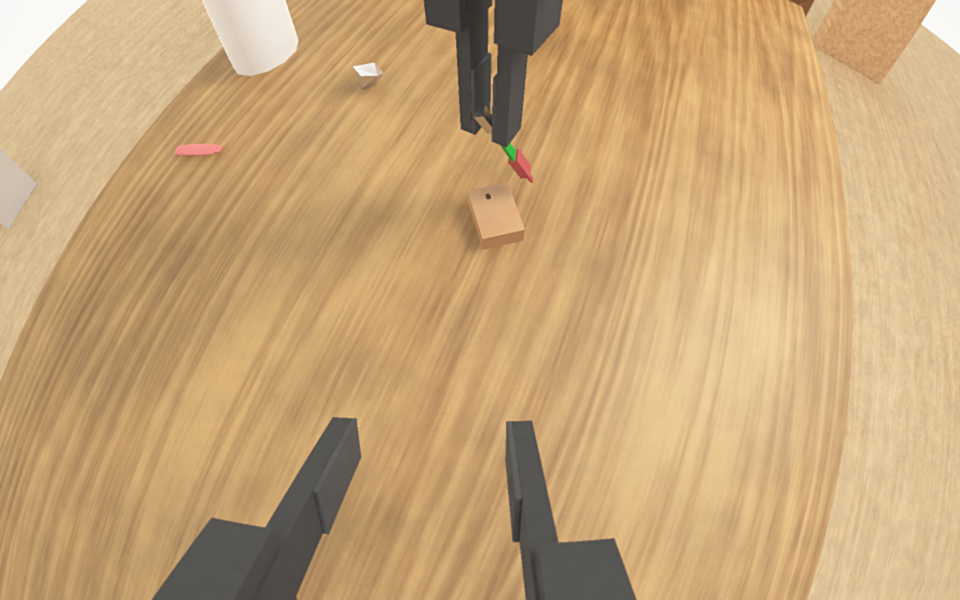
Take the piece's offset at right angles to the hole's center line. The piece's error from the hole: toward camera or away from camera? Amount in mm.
Away from camera, 11.5 mm.

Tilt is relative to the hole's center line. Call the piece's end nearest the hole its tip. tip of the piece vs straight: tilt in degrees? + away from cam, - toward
+8.2°

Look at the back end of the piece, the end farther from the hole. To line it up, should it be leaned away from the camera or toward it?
Away

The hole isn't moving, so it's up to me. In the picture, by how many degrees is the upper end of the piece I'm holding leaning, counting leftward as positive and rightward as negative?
25.6°

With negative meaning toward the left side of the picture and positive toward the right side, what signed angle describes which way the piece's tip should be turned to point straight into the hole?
-25.6°

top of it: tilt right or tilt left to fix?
right

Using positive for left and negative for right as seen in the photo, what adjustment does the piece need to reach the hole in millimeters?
+26.4 mm

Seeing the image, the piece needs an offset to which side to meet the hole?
The left
